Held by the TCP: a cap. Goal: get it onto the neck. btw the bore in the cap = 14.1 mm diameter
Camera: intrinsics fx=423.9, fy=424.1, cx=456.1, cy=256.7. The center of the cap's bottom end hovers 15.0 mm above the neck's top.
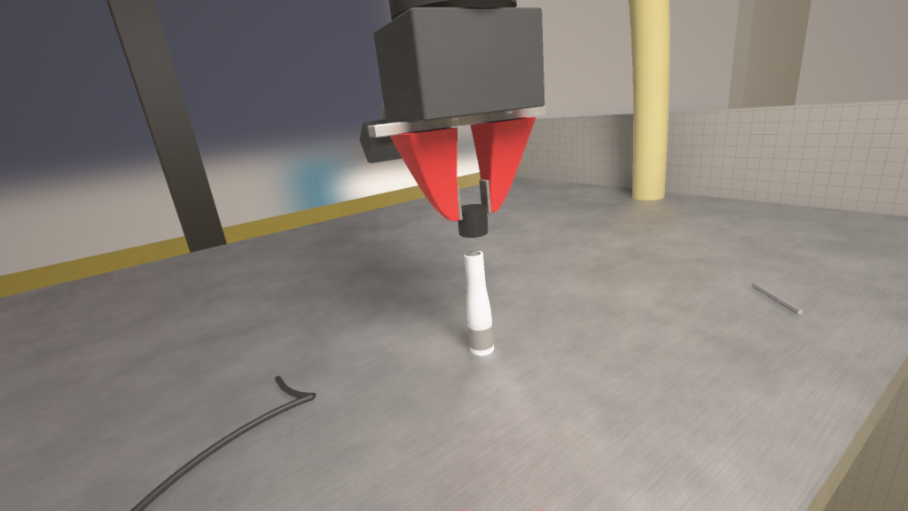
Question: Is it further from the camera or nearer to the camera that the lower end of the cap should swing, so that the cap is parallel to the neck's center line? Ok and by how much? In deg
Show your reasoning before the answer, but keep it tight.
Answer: If it were straight, the cap would be seen about 73° from end-on
It's seen about 72° from end-on
Its rear end leans 73 - 72 = 1° nearer to the camera, so its lower end points further from the camera
Final answer: nearer, 1 deg
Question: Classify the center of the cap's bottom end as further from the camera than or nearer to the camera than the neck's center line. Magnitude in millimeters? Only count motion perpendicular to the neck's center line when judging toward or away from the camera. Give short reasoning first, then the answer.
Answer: Lower end at [473, 233], neck at [473, 253]
Gap along the axis ≈ 15.0 mm
Pushed straight on, it lands at [475, 254]
Its miss has a component of 1.2 px nearer to the camera
Scale that way ≈ 0.5 px/mm
Offset = 1.2 / 0.5 = 2.4 mm
Final answer: nearer, 2.4 mm
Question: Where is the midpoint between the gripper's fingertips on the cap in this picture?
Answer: [472, 215]
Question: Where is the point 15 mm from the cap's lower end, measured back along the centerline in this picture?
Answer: [471, 210]
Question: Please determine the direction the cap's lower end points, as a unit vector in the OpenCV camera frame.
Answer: [0.08, 0.93, 0.37]
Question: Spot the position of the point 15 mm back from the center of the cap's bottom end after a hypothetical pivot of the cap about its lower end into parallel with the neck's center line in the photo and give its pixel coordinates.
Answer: [471, 210]
